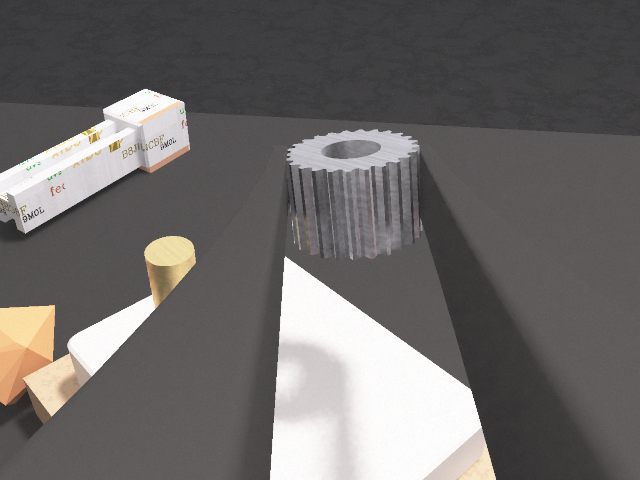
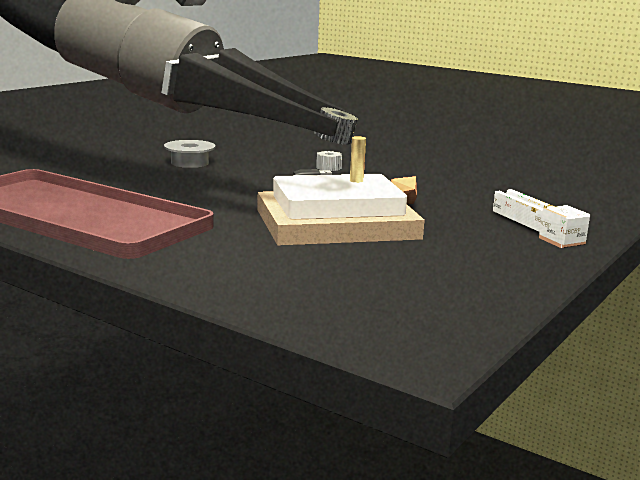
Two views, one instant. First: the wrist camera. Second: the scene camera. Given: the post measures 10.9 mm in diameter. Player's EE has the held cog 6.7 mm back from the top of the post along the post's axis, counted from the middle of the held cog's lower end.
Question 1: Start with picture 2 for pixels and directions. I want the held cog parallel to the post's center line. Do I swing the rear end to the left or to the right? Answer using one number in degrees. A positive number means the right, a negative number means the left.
-14

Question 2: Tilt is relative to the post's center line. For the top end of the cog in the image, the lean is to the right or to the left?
right

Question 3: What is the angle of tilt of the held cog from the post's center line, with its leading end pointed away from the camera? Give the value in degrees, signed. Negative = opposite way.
1

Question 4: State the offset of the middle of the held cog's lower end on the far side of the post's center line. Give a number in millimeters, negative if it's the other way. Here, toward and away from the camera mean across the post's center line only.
-36.5

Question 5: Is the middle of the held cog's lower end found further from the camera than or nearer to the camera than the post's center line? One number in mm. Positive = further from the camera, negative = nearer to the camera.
-36.5
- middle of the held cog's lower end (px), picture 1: (357, 231)
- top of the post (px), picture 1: (169, 250)
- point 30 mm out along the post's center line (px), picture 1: (149, 130)
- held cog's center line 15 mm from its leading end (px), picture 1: (352, 165)
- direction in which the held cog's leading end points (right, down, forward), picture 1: [0.09, 0.90, 0.42]
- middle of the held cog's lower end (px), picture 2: (332, 137)
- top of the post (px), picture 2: (359, 137)
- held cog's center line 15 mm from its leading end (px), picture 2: (338, 118)
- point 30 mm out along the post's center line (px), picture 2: (361, 99)
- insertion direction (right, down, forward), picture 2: [-0.04, 0.94, 0.33]
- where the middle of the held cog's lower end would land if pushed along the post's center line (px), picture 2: (331, 147)
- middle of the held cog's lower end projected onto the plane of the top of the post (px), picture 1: (356, 256)

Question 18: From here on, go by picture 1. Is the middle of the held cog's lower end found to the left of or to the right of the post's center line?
right

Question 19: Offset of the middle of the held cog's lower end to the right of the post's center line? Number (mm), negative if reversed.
41.2
